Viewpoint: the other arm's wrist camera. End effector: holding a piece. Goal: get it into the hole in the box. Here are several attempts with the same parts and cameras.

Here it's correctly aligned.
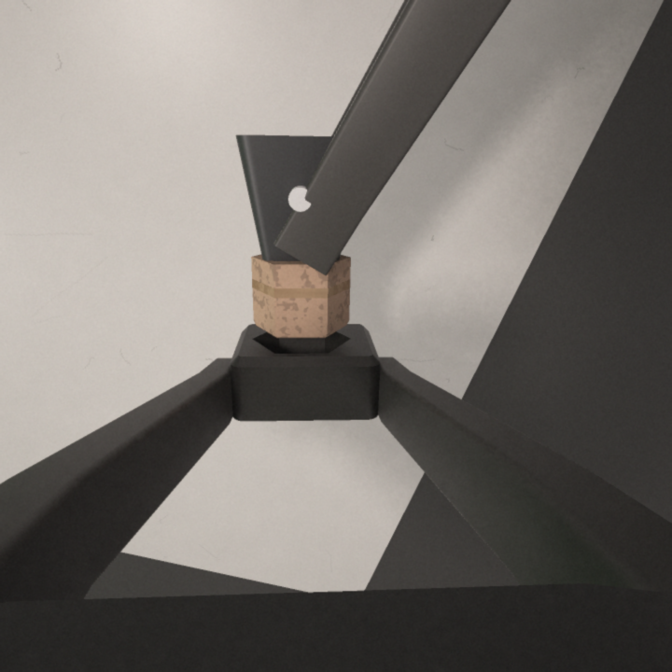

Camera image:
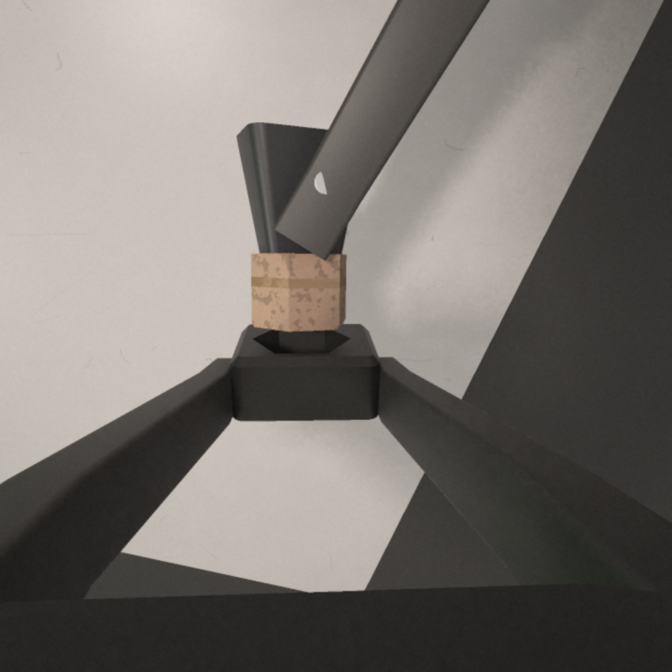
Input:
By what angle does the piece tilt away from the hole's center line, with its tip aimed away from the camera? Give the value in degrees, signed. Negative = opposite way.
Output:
-10
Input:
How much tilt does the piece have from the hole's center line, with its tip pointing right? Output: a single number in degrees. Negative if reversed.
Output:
0
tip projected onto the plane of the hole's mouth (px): (300, 343)

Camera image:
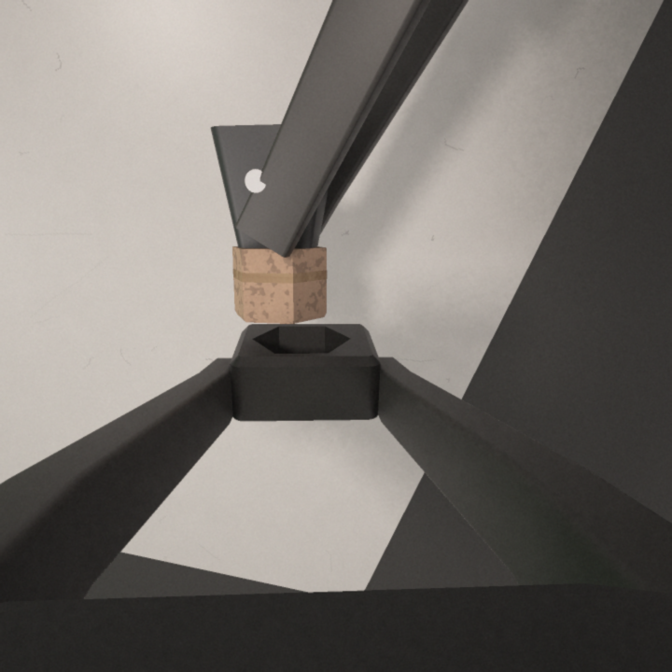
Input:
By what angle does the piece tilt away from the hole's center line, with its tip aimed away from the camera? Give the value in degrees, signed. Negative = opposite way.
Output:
-6
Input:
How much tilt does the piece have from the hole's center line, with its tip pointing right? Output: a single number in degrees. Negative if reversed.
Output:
0
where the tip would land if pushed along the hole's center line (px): (280, 336)

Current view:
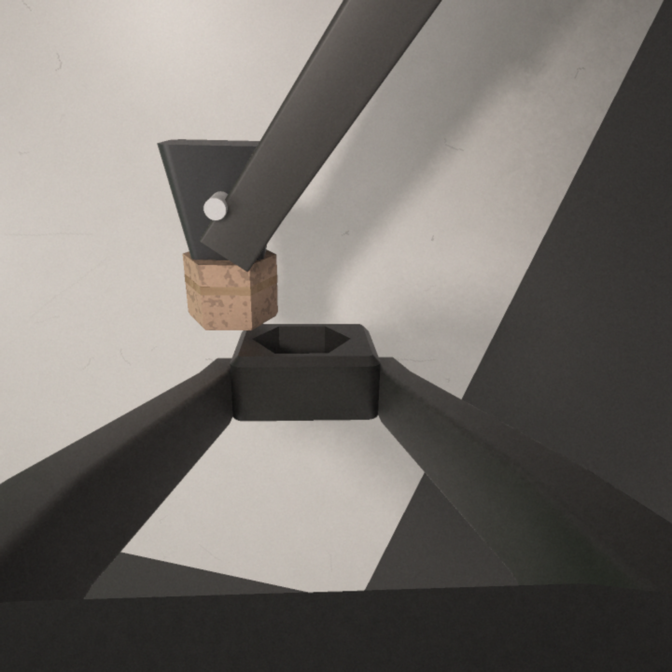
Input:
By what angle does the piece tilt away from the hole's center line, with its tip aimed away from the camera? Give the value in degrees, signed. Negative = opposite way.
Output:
+6
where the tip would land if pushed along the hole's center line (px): (234, 325)

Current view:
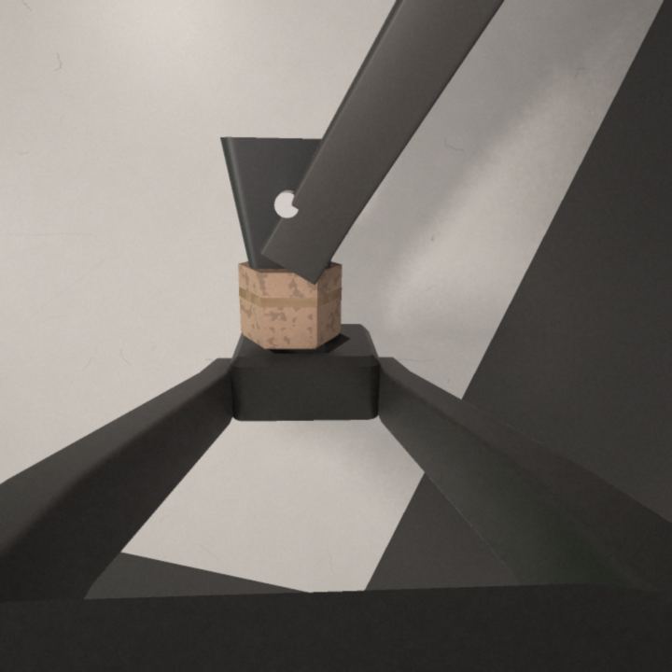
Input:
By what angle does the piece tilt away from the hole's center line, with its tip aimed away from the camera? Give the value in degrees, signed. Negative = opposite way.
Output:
0
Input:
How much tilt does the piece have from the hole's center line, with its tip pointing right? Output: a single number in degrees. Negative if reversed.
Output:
0
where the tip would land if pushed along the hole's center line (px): (291, 346)
